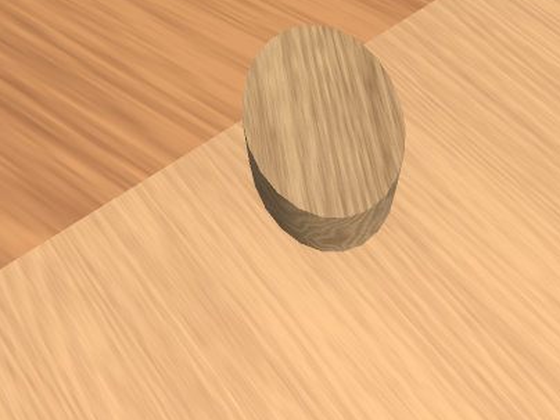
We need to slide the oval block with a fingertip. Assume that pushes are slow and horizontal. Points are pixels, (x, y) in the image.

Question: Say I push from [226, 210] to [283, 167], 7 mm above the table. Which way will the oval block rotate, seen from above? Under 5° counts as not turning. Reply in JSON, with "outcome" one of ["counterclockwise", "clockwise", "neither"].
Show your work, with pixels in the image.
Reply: In the image, it goes mostly right.
The center of mass is at [322, 132]. Projected to the push's height, it's at [321, 143].
The push's line passes through the center of mass.
Pushing right, through the center of mass, slides it with almost no turn.
Answer: {"outcome": "neither"}
